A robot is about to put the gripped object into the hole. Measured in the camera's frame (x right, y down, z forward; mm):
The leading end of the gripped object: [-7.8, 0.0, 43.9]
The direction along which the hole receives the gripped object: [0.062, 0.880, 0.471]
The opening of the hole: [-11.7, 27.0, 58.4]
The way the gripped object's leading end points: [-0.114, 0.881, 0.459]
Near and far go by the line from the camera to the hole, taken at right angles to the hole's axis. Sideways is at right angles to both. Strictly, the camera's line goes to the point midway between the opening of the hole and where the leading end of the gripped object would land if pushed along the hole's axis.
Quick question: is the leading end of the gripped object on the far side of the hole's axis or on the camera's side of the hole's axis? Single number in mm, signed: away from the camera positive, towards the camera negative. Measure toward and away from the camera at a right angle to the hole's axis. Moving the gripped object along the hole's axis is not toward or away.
-2
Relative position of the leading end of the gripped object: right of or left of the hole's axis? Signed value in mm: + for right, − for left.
6
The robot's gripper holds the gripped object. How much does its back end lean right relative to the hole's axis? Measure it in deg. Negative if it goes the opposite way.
9.8
